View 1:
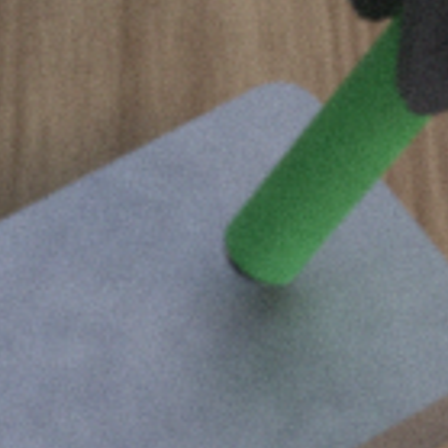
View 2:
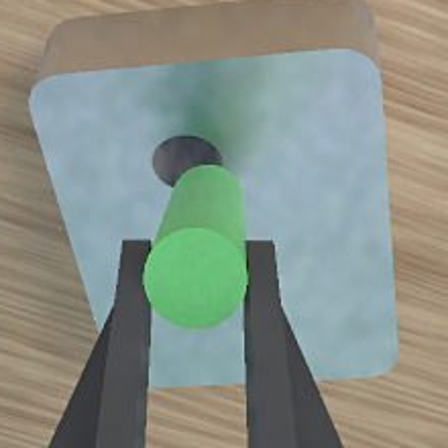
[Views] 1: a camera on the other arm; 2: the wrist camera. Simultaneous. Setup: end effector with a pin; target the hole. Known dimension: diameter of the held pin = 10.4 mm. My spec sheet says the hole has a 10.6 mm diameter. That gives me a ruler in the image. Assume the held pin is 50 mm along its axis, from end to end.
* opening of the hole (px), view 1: (265, 246)
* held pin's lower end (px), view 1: (261, 250)
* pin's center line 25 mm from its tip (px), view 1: (371, 118)
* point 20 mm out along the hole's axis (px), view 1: (267, 157)
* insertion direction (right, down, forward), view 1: [0.03, 0.52, 0.85]
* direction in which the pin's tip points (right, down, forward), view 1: [-0.47, 0.61, 0.64]
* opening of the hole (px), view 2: (187, 163)
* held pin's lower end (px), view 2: (207, 200)
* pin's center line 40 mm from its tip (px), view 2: (198, 258)
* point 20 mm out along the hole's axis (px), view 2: (176, 257)
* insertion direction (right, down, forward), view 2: [0.07, -0.63, 0.77]
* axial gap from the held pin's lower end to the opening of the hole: 5.6 mm
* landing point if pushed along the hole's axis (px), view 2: (209, 175)
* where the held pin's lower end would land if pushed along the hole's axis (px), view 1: (261, 273)

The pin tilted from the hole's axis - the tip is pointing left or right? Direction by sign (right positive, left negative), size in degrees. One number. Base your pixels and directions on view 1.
-29

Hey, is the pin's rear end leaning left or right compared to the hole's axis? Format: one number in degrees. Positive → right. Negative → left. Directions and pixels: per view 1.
29

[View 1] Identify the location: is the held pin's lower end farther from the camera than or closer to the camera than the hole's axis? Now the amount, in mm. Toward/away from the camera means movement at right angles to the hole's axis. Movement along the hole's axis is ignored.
closer, 3.9 mm

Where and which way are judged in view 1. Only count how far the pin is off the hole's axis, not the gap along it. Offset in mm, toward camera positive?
3.9 mm

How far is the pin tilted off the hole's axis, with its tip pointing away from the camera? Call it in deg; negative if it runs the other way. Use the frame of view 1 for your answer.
-13

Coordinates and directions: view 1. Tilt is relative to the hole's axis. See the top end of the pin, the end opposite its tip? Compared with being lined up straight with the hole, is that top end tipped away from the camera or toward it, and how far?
Away from the camera, 13 degrees.

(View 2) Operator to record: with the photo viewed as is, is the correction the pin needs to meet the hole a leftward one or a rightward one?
Leftward
